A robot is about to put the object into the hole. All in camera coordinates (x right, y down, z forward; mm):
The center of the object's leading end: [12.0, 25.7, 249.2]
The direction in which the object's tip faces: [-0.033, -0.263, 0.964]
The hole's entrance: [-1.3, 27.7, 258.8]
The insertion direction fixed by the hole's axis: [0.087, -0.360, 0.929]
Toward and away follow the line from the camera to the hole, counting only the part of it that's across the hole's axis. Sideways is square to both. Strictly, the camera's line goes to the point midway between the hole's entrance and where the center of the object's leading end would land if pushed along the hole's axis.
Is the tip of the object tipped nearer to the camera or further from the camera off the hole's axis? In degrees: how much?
6.8° further

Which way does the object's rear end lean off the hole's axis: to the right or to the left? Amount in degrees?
6.1° right

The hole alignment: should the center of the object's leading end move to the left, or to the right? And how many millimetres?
13 mm left

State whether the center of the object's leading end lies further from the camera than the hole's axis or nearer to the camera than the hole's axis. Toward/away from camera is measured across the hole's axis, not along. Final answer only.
nearer
